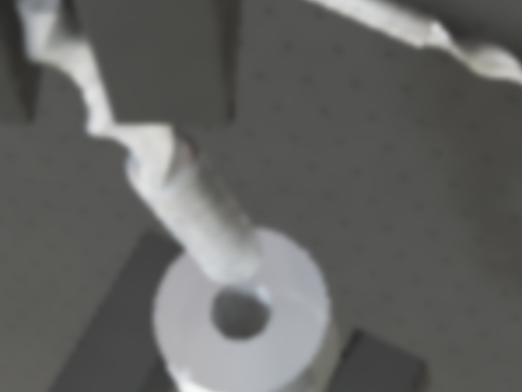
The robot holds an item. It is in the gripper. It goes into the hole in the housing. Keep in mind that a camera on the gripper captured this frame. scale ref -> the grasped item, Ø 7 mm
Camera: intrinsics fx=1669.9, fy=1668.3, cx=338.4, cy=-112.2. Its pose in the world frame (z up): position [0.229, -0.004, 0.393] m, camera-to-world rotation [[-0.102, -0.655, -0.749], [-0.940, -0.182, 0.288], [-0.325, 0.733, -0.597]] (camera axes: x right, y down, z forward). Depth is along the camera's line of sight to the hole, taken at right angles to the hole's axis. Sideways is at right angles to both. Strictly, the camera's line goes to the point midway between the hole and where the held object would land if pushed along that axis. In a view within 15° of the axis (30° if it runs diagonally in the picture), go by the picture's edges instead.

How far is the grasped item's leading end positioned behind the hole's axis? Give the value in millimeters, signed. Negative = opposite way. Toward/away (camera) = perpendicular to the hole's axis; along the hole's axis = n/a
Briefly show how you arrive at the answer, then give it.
Leading end at x=233, y=255, hole at x=241, y=310
Gap along the axis ≈ 8.7 mm
Pushed straight in, it lands at x=243, y=281
Its miss has a component of 26.7 px away from the viewer
Scale that way ≈ 8.12 px/mm
Offset = 26.7 / 8.12 = 3.3 mm
Answer: 3.3

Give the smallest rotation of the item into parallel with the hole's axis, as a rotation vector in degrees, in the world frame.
[1, 6, -2]

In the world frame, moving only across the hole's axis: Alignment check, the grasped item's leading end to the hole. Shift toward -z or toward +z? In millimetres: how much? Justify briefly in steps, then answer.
Move to the right ≈ -1.5 mm, along [0.03, -0.77, -0.64]
Move away from the viewer ≈ -3.3 mm, along [0.15, 0.63, -0.76]
z: -1.5 × -0.64 + -3.3 × -0.76 = 3.5 mm
Answer: +z, 3.5 mm

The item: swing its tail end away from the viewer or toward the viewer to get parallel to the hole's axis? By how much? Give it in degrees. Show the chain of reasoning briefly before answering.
If it were straight, the item would be seen about 22° from end-on
It's seen about 19° from end-on
Its tail end leans 22 - 19 = 3° toward the viewer, so its leading end points away from the viewer
Answer: Away, 3°

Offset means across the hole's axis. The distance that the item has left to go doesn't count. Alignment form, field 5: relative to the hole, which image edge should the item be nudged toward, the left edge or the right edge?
Left edge

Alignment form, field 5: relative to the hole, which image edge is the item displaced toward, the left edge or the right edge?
Right edge

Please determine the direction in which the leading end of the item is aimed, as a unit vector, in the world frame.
[-0.97, 0.03, -0.24]

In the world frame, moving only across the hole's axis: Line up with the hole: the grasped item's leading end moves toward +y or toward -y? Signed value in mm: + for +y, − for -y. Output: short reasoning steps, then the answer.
Move to the right ≈ -1.5 mm, along [0.03, -0.77, -0.64]
Move away from the viewer ≈ -3.3 mm, along [0.15, 0.63, -0.76]
y: -1.5 × -0.77 + -3.3 × 0.63 = -0.9 mm
Answer: -0.9

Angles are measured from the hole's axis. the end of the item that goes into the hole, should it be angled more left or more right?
left

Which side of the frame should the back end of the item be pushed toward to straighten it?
Right

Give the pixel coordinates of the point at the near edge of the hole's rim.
x=251, y=339

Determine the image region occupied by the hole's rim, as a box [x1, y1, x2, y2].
[210, 281, 271, 341]

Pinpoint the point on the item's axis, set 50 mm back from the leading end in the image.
x=119, y=104

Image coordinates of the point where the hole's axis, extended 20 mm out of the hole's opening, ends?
x=217, y=250

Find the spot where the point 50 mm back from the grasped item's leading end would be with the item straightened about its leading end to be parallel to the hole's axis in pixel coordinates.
x=162, y=56
